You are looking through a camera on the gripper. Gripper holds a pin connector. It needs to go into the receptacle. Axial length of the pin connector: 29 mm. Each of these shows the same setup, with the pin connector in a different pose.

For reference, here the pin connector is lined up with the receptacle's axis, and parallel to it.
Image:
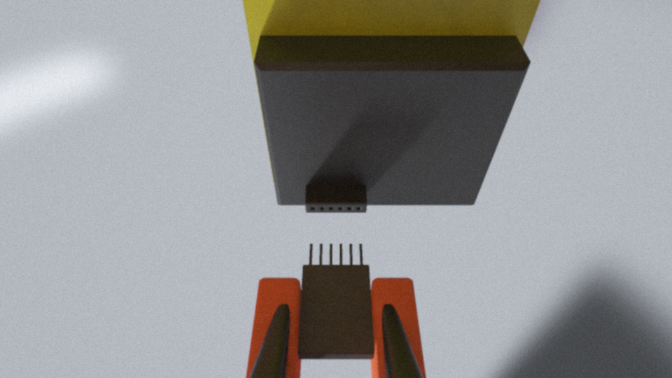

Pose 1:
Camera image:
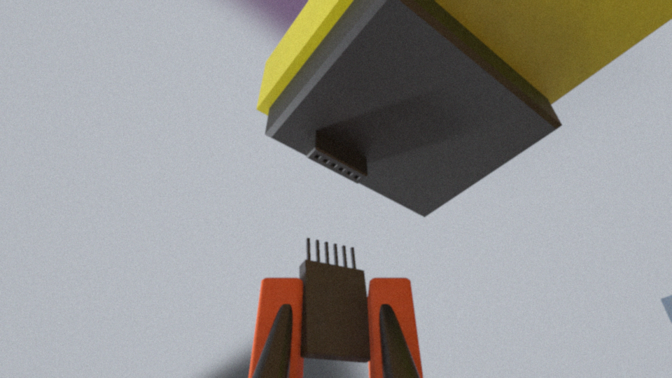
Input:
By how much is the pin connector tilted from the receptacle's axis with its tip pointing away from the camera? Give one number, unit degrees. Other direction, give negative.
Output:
-3

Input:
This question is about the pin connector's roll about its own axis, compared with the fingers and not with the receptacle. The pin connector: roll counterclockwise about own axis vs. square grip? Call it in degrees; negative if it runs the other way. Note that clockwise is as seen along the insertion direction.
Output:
-28

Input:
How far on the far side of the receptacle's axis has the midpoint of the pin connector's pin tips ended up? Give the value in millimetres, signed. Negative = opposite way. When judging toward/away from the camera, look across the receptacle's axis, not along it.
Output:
+12.2

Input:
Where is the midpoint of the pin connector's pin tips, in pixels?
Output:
(330, 243)

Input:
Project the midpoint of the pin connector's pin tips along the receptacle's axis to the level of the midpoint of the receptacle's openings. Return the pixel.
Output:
(331, 197)

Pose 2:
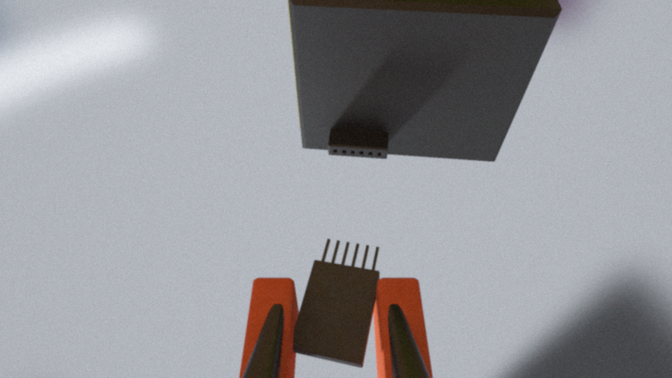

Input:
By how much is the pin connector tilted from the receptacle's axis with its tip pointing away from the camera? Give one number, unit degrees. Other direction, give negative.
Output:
-4

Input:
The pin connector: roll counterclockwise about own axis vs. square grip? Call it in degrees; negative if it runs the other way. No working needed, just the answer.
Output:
+6

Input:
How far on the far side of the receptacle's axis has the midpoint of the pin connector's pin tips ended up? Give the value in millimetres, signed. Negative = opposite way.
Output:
+4.5

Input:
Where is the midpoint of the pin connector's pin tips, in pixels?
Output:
(353, 243)

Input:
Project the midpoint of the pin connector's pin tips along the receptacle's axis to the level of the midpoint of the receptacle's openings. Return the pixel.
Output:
(359, 163)

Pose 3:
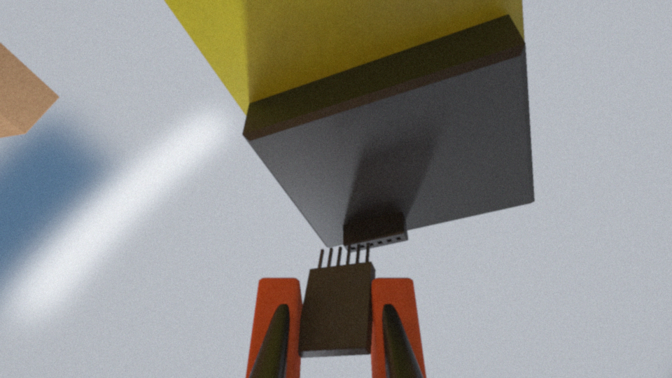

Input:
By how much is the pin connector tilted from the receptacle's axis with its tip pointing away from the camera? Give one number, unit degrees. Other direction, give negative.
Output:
+5

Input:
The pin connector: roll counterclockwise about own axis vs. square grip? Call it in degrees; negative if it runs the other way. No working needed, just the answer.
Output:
+20

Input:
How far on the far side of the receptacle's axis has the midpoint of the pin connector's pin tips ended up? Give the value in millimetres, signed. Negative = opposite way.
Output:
-2.4

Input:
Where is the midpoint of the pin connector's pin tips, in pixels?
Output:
(345, 246)

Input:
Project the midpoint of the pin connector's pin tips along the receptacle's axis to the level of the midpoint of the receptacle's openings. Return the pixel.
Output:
(345, 239)

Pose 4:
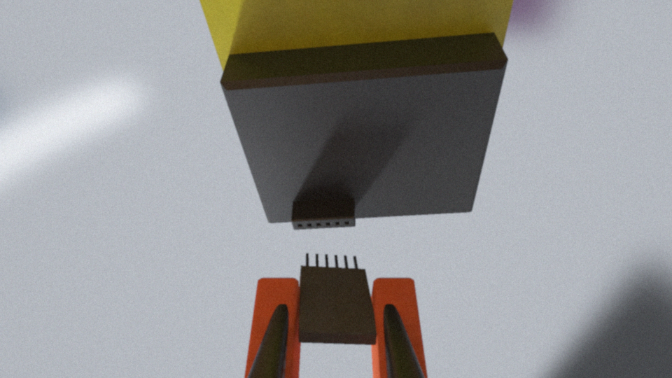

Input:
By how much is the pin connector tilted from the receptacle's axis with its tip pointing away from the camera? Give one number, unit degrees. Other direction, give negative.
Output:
+20

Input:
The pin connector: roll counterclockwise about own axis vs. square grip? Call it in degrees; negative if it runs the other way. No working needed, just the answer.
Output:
-7

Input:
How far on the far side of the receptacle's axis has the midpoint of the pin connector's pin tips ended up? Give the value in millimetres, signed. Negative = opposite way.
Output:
+5.0

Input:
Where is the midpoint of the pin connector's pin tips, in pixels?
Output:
(331, 255)

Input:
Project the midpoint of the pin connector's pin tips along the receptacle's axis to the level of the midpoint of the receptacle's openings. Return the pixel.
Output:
(331, 235)

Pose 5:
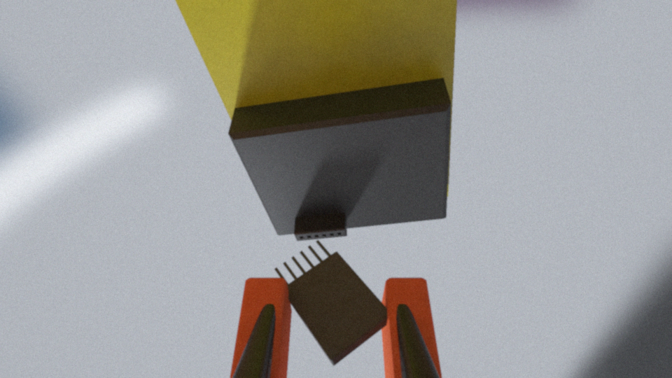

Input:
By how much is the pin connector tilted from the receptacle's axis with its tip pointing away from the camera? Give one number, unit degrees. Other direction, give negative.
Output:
+11

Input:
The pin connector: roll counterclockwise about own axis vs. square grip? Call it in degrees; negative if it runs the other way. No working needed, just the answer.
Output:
+12

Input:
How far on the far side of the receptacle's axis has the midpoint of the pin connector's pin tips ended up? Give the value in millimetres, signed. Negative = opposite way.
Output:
-20.6

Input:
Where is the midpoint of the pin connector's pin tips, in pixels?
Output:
(296, 254)

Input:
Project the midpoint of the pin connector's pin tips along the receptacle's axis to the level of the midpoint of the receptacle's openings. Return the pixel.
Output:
(301, 194)

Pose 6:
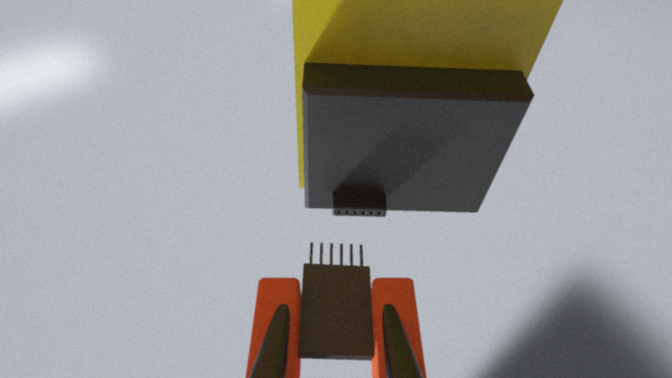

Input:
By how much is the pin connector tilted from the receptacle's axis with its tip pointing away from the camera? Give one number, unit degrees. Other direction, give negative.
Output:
-1

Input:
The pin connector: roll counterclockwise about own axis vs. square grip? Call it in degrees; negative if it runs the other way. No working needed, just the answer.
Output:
-4

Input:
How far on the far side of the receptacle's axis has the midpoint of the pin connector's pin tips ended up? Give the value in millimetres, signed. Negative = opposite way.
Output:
-13.9

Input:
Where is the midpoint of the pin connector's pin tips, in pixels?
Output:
(336, 244)

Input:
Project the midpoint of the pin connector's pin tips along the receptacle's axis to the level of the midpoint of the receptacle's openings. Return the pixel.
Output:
(336, 184)
